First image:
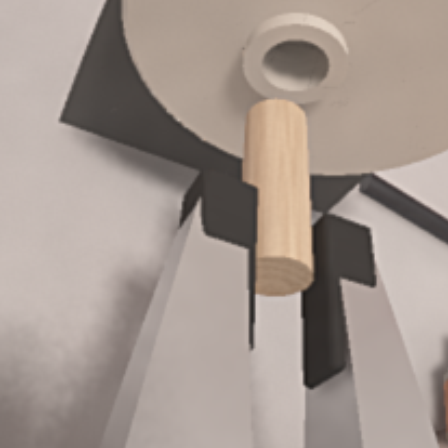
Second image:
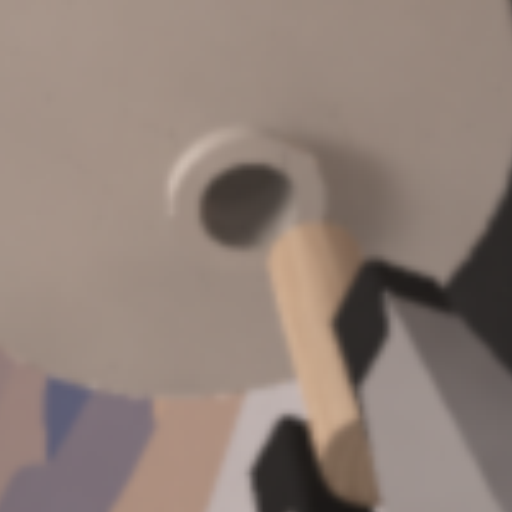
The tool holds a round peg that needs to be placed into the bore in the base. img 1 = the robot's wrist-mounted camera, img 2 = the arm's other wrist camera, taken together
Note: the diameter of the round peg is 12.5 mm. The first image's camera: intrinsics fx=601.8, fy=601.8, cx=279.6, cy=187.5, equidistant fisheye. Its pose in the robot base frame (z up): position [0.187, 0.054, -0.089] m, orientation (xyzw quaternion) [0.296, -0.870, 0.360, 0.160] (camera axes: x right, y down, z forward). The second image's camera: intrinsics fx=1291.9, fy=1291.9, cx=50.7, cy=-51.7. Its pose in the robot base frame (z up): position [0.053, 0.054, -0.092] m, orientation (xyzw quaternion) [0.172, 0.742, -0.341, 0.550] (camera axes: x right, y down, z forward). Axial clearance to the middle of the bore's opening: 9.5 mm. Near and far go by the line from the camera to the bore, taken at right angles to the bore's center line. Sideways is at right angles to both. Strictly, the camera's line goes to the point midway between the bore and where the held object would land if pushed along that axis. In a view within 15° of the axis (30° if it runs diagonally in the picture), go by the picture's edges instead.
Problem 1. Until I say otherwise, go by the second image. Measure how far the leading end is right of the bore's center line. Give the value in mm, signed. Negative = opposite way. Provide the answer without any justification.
6
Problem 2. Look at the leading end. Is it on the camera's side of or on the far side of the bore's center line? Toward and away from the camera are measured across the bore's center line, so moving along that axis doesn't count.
Far side
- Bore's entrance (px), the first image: (295, 66)
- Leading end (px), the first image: (275, 122)
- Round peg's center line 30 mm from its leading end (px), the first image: (275, 242)
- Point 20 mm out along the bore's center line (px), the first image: (296, 137)
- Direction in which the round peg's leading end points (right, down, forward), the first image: [0.00, -0.76, 0.65]
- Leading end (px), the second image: (315, 261)
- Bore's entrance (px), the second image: (248, 206)
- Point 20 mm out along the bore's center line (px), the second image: (278, 292)
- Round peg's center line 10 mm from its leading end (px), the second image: (330, 307)
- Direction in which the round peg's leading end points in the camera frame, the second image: [0.01, -0.35, 0.94]
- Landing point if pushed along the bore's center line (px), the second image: (299, 223)
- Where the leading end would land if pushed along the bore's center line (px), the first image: (276, 90)
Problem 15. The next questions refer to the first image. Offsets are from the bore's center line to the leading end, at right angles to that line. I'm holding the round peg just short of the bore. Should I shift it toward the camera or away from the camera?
I should shift it toward the camera.
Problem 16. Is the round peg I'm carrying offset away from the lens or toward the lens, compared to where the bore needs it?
It's offset away from the lens.
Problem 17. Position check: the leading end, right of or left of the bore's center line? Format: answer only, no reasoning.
Left
